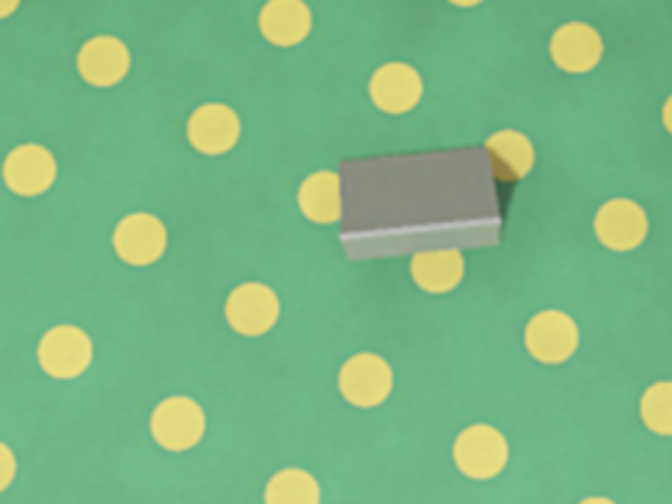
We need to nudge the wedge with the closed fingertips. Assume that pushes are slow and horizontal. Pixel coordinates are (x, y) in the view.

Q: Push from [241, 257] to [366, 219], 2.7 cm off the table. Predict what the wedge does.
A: It slides along with almost no turn.
